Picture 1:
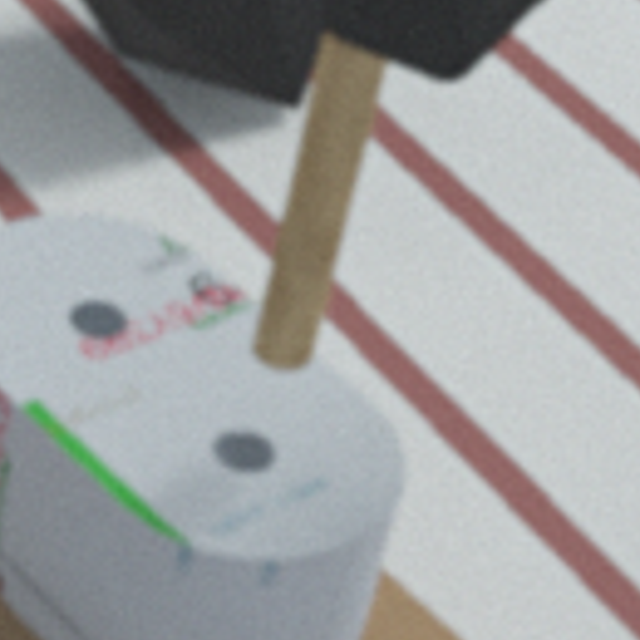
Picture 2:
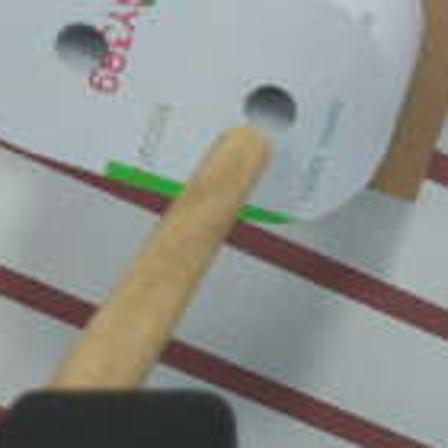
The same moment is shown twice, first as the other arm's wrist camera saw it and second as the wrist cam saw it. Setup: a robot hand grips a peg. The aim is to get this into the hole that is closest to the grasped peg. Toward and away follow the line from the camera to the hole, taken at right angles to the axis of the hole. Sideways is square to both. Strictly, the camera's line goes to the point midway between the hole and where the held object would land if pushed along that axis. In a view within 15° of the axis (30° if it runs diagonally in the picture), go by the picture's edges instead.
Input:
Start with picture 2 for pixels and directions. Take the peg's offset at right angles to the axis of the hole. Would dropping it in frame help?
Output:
Yes
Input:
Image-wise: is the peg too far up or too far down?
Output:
Too far up
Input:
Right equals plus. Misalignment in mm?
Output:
1 mm
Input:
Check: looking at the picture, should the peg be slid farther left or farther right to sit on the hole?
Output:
Farther left
